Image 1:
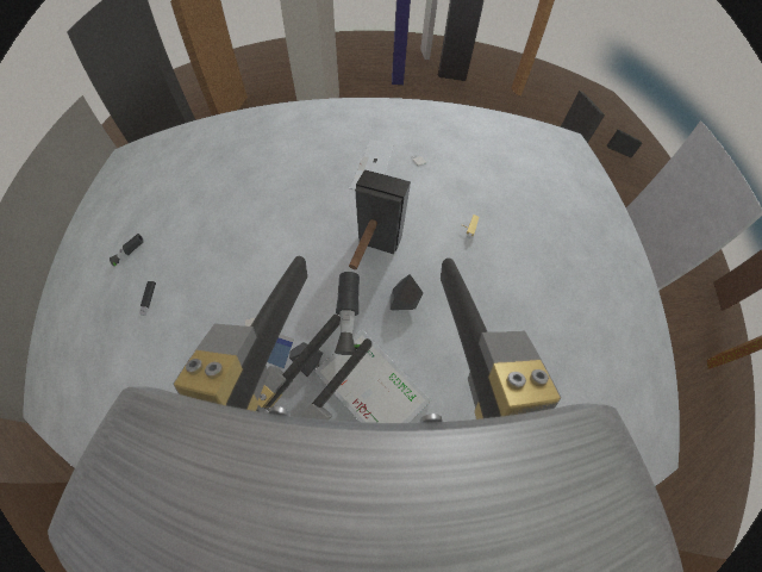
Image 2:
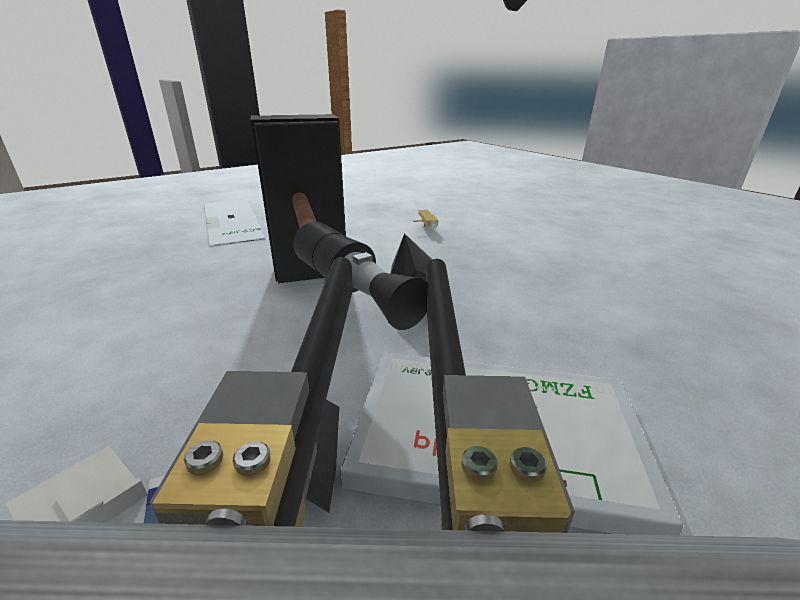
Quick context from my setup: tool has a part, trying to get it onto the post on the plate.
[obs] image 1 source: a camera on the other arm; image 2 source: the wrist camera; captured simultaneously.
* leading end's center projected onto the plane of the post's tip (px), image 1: (352, 268)
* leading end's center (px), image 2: (313, 241)
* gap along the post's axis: 9 mm
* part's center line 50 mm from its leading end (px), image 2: (372, 280)
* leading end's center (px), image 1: (349, 276)
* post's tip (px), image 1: (352, 267)
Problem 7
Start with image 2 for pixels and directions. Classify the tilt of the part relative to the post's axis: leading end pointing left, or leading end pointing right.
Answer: left
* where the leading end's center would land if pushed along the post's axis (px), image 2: (310, 235)
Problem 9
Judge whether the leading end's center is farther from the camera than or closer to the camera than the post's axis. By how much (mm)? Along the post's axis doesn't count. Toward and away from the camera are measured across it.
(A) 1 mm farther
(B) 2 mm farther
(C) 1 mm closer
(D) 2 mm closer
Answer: B
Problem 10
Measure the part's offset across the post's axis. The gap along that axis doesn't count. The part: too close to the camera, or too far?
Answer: Too far
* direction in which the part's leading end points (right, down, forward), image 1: [0.00, -0.91, 0.42]
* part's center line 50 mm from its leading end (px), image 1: (346, 327)
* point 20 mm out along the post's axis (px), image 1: (344, 285)
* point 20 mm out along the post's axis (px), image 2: (315, 247)
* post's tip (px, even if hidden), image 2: (310, 232)
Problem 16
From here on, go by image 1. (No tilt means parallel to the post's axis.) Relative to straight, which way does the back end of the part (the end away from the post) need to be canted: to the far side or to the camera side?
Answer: Far side
